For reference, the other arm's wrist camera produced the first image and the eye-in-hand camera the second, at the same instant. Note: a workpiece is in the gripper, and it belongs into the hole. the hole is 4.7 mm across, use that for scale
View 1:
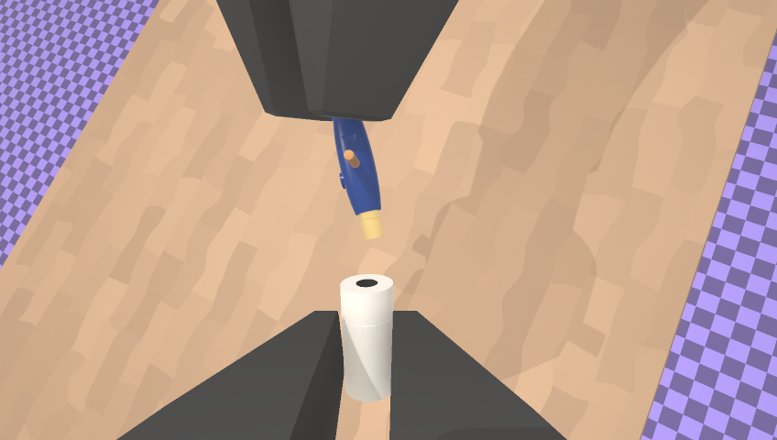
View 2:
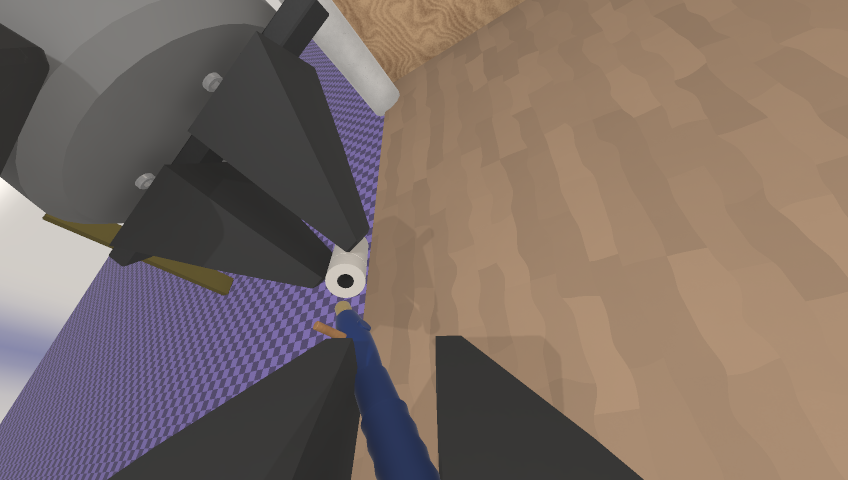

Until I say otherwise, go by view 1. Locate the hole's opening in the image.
(366, 283)
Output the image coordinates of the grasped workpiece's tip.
(374, 238)
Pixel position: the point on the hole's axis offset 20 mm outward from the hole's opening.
(363, 188)
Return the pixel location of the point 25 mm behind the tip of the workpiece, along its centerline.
(348, 124)
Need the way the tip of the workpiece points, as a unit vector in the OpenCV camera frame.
[0.23, 0.97, -0.04]
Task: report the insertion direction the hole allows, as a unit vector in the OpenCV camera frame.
[0.02, 0.99, 0.17]
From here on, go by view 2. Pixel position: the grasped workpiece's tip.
(342, 307)
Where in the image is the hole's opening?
(345, 281)
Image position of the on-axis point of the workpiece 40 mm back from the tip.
(391, 435)
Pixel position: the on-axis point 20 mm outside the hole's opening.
(337, 325)
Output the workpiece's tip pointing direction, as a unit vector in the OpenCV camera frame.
[-0.40, -0.36, 0.84]
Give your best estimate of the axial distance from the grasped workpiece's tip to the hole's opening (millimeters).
9 mm
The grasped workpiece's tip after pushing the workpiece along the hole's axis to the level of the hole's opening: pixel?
(345, 288)
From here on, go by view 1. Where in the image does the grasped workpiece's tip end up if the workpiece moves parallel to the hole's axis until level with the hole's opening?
(375, 280)
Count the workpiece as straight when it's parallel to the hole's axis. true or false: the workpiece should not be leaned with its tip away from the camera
false
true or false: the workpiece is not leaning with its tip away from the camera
true
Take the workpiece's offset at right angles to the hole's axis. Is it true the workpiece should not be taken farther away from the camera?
Yes
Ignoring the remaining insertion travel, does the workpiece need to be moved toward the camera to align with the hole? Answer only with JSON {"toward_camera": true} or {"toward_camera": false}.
{"toward_camera": true}
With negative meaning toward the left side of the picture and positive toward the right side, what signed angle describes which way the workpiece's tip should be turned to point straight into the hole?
-11.5°
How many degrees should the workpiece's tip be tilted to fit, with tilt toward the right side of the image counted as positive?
-11.5°
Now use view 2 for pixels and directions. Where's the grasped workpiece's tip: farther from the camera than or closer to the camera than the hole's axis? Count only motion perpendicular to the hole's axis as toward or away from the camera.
farther
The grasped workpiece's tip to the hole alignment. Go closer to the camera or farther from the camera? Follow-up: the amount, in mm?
closer, 2 mm
